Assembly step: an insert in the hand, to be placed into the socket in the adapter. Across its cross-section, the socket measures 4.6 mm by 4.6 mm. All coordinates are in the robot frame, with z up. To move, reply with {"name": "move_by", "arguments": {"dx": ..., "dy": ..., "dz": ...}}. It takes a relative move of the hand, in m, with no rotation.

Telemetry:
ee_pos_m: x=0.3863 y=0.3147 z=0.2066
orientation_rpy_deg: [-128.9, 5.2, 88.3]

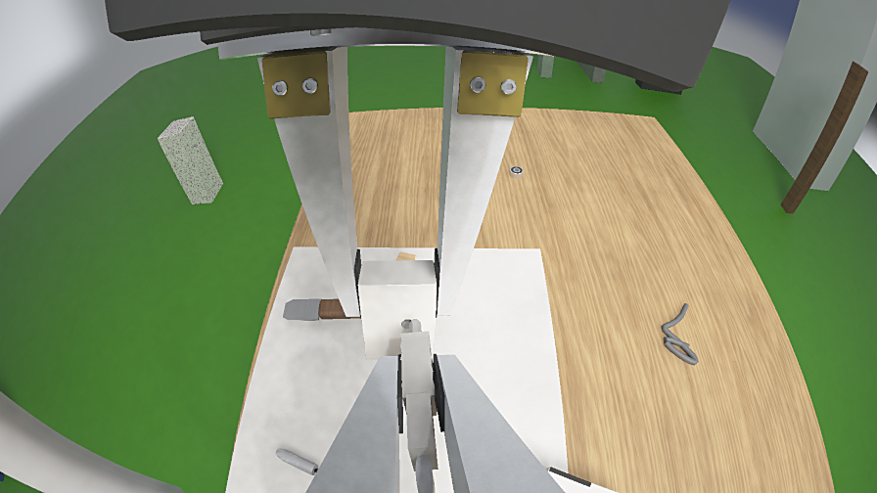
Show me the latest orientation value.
[-128.9, 5.2, 88.3]
